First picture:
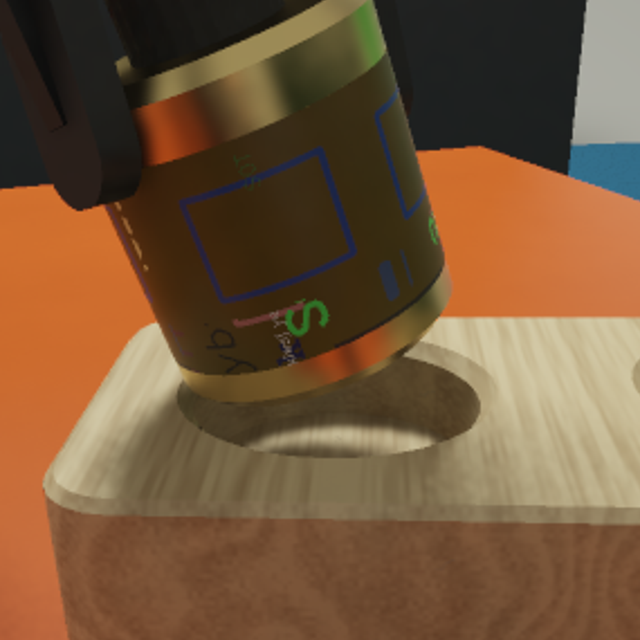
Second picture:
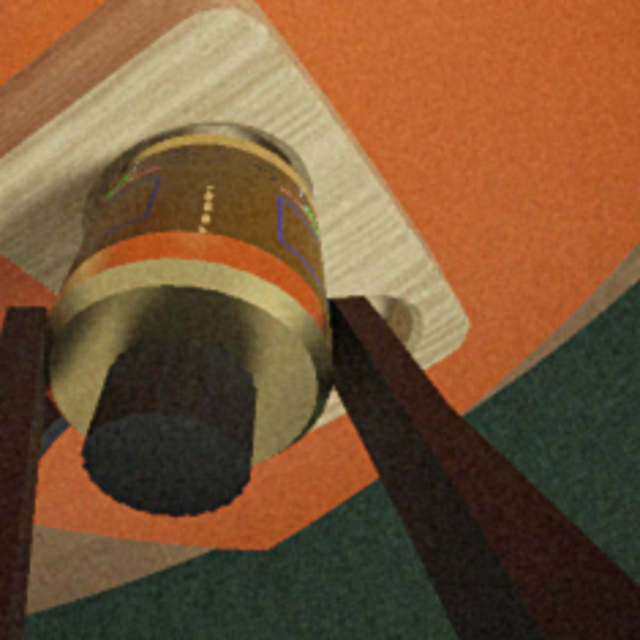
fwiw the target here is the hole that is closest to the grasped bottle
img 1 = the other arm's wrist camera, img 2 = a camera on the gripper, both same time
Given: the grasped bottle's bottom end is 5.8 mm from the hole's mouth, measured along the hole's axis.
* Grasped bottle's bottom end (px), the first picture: (319, 338)
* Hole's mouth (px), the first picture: (335, 386)
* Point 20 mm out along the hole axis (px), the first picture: (335, 231)
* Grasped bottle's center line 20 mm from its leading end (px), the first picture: (265, 191)
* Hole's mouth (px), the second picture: (200, 221)
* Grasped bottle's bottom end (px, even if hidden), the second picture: (208, 230)
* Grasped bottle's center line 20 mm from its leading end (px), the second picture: (196, 303)
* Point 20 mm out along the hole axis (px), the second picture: (220, 306)
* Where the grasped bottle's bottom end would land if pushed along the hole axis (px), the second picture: (203, 207)
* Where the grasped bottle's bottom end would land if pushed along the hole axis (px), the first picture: (319, 380)

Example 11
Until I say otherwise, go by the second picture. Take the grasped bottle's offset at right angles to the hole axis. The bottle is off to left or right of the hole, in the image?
Right

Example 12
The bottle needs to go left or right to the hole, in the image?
Left

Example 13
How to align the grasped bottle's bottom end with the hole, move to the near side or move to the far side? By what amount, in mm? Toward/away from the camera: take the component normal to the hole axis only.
3 mm to the far side

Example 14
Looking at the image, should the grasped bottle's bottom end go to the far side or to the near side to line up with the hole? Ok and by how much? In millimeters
3 mm to the far side

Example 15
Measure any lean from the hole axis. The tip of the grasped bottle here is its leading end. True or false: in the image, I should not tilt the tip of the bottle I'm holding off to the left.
False

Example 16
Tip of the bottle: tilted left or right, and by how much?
Right by 12°

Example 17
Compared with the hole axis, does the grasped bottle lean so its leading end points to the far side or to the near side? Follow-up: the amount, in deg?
14° to the far side

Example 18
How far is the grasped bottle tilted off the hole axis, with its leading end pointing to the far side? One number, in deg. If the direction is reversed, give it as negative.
14
